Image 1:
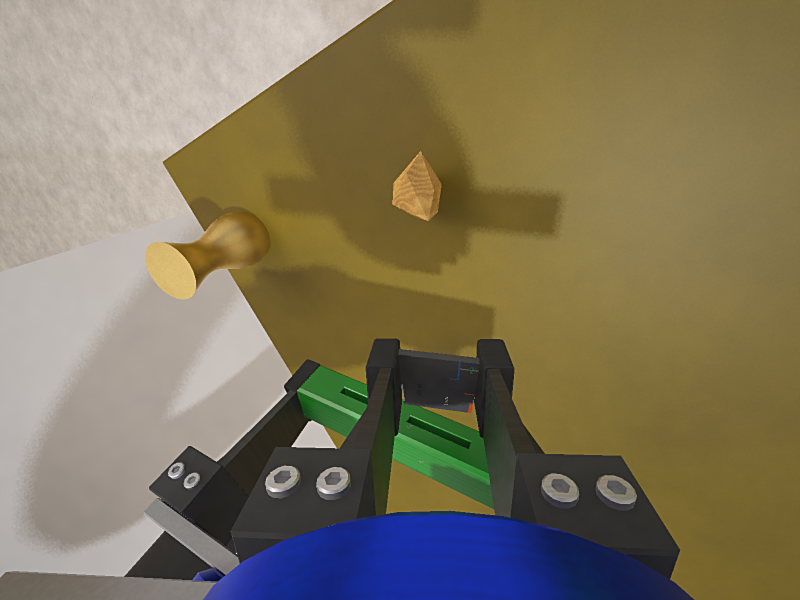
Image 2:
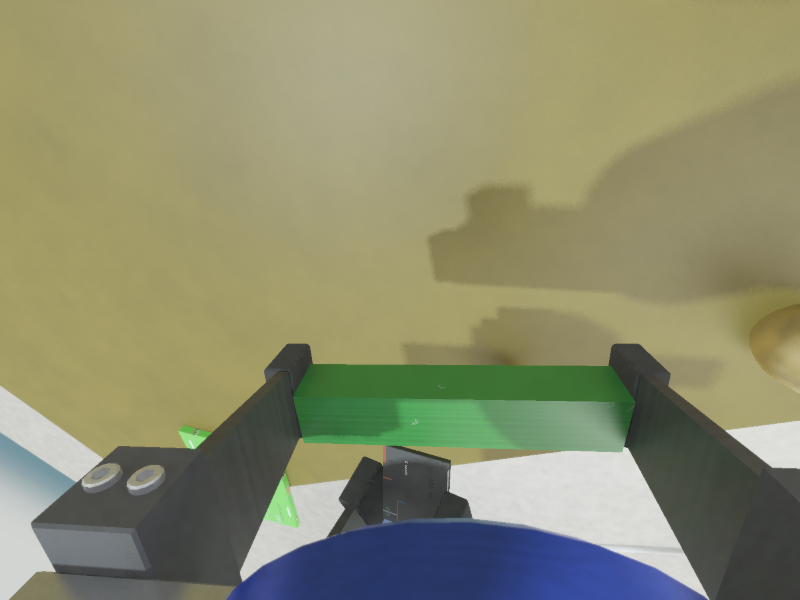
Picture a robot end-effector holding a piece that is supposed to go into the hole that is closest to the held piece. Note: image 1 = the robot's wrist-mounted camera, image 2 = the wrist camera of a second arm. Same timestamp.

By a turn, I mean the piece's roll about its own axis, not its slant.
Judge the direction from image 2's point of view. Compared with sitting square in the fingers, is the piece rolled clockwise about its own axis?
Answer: no
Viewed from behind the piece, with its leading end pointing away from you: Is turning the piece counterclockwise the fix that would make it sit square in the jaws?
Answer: yes
